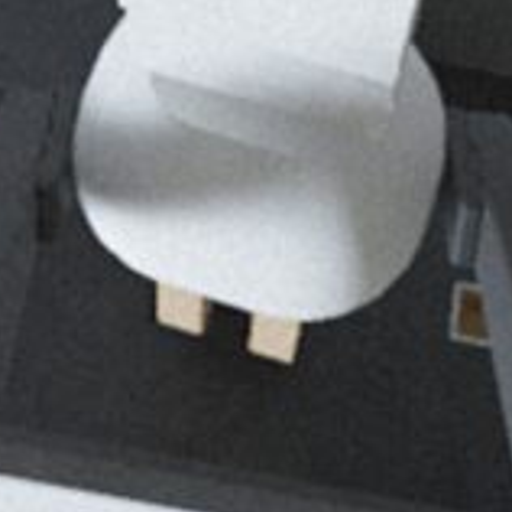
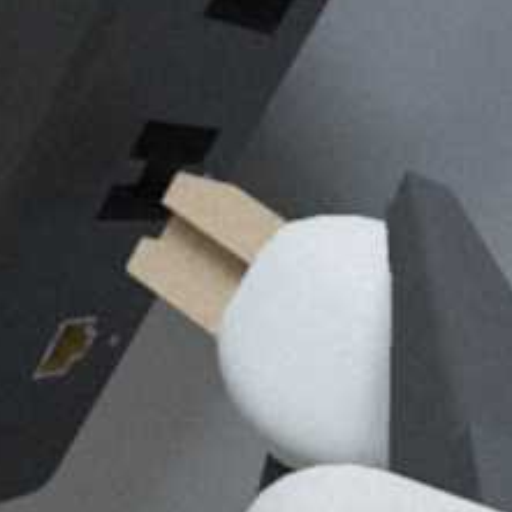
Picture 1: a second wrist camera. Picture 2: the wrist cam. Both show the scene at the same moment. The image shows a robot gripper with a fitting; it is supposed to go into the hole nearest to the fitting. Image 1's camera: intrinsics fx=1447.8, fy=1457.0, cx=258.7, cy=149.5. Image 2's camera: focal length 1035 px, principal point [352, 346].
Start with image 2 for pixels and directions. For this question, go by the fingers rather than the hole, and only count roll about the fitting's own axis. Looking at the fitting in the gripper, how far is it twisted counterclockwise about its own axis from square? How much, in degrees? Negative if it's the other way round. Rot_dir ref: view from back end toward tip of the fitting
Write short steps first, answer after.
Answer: Across its tip, its midline runs from [155, 268] to [204, 179]
Square in the fingers, that would run from [162, 266] to [196, 179]
So it's rolled about 16° clockwise
Answer: -16
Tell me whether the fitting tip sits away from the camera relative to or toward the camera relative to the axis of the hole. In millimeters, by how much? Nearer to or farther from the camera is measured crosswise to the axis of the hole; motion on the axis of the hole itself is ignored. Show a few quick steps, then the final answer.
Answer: Image 2: tip at [179, 224], hole at [159, 175]
Image 1: tip at [245, 283], hole at [234, 266]
Let g be the gap along the axis, d the offset away from image 2's camera, and s the offset downward in image 2
s ≈ 3.6 mm
In image 2 it looks 7.2 mm out along the axis: 0.85 g + 0.53 d - 0.01 s = 7.2
In image 1 it looks -1.6 mm out along the axis: 0.34 g + 0.9 d - 0.26 s = -1.6
Solving: g = 11.7 mm, d = -5.2 mm
Answer: toward, 5.2 mm
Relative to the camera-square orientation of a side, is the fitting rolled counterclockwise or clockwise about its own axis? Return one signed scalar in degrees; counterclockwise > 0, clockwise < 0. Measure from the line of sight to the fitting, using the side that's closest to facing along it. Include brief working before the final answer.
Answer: Across its tip, its midline runs from [155, 268] to [204, 179]
Square to the camera, that would run from [149, 266] to [209, 182]
So it's rolled about 13° counterclockwise
Answer: 13
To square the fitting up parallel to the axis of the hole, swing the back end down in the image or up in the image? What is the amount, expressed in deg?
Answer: down, 7 degrees
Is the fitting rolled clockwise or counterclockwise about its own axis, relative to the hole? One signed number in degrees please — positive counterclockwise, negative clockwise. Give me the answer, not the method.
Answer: -8
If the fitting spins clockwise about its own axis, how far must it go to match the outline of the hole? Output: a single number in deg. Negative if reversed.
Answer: -8
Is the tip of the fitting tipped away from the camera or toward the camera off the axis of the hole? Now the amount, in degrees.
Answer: toward, 2 degrees
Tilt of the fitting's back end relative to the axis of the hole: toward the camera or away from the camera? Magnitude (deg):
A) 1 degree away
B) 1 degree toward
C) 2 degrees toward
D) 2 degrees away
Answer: D
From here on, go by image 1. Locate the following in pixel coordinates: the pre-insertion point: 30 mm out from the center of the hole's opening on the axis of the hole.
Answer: [262, 182]
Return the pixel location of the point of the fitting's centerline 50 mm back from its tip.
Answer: [267, 71]
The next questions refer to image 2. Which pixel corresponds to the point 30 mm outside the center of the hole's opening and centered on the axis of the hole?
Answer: [284, 289]
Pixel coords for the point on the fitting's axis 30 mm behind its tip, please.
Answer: [329, 331]
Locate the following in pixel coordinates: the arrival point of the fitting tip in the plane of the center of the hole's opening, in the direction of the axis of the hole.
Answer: [131, 179]
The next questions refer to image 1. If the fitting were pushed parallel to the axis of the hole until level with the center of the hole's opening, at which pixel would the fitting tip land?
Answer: [235, 311]
